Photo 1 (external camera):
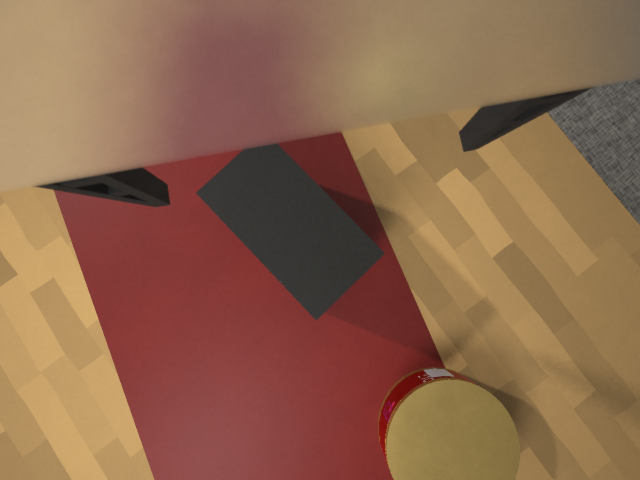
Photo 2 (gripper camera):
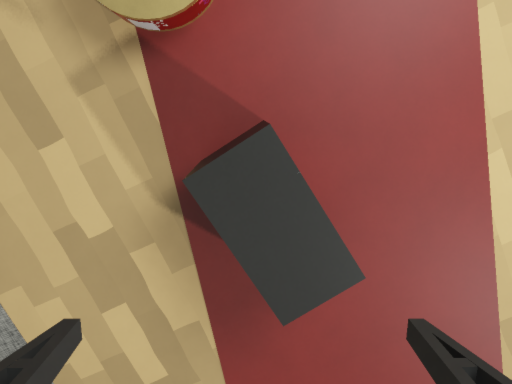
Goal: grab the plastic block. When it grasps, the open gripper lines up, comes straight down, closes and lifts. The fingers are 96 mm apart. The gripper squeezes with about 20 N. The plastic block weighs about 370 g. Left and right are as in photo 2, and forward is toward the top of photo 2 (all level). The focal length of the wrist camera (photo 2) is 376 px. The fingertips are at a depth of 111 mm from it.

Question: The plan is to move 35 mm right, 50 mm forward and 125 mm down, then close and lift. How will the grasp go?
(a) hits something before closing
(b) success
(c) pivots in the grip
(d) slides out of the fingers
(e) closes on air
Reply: d
